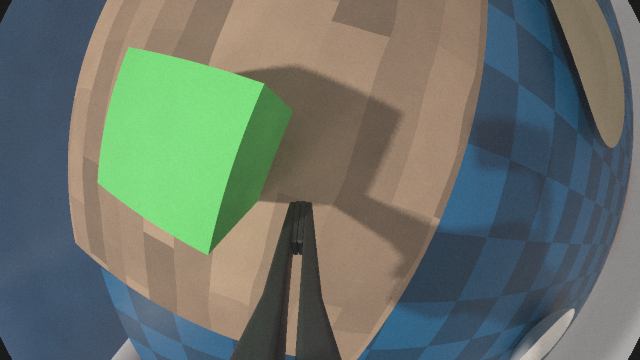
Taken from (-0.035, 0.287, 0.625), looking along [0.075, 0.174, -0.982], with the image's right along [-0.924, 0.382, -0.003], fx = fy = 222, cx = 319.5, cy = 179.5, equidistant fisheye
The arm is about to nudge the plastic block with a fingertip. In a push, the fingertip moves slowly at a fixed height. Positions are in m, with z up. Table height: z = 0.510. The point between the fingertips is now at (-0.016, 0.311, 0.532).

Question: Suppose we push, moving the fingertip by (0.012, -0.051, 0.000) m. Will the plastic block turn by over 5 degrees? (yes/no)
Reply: yes

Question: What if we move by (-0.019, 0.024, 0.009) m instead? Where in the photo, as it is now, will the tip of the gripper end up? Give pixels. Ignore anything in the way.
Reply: (363, 246)

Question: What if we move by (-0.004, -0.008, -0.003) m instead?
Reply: (303, 187)
